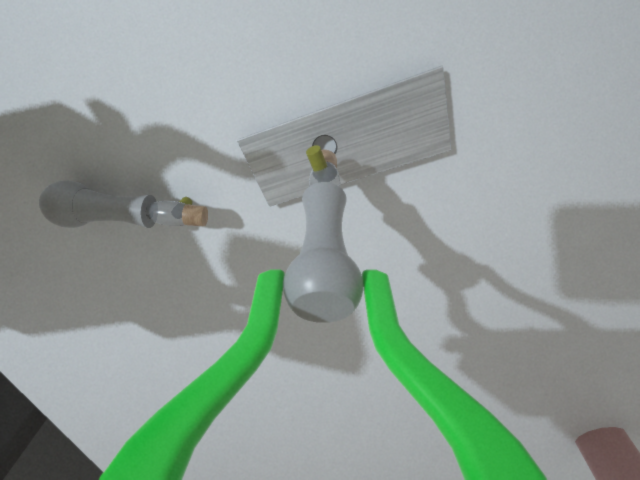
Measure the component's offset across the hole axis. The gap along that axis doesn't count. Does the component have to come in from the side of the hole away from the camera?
Yes
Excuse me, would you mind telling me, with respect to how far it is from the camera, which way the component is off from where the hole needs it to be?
Too far from the camera
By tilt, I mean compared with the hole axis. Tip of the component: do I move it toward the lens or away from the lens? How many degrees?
Away from the lens, 14°
